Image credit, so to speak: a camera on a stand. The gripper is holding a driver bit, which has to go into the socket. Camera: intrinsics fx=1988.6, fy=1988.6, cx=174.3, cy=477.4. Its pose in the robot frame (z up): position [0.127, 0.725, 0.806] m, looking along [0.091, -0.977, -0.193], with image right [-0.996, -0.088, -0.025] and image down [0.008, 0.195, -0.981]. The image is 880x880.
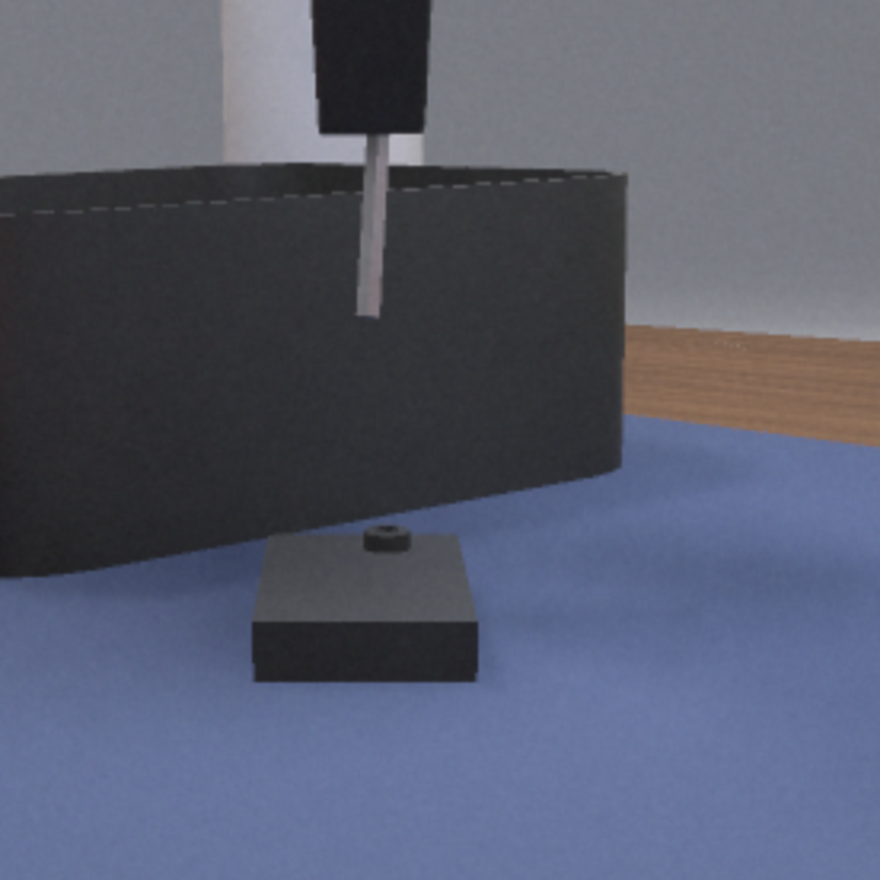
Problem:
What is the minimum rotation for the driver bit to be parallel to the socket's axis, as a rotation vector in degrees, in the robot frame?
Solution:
[-12, 4, 0]
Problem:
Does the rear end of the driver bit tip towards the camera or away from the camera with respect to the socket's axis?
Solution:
away
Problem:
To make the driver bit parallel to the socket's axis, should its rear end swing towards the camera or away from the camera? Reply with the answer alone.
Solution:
towards
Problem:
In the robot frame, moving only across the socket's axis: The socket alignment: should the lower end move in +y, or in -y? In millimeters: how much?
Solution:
Unclear from this view: somewhere between 6 mm -y and 4 mm +y. A closer look or another angle would help.
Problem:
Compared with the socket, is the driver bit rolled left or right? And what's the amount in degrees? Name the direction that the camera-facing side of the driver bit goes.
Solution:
Hard to tell from this view: probably between 10 deg left and 45 deg right. A closer look or another angle would help.
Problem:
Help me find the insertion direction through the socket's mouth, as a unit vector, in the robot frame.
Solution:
[0.00, 0.00, -1.00]
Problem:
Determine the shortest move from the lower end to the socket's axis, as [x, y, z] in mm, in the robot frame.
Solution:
[-2.8, -1.7, 0.0]
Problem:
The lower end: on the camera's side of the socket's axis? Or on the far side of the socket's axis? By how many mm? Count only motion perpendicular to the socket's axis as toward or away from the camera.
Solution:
Can't tell exactly from this view: somewhere between 10 mm to the camera's side and 0 mm. A closer look or another angle would help.
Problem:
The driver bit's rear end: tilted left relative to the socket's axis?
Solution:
no
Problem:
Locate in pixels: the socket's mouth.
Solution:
[387, 528]
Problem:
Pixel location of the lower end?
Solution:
[367, 318]
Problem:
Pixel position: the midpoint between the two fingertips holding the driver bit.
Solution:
[371, 133]
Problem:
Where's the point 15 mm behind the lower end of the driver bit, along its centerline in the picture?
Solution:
[373, 219]
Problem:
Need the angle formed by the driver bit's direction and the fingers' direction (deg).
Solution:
12 deg
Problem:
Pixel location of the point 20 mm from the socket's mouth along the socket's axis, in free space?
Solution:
[386, 402]
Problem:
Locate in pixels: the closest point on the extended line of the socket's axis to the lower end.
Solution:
[386, 316]
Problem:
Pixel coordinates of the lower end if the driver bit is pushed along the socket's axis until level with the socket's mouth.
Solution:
[369, 531]
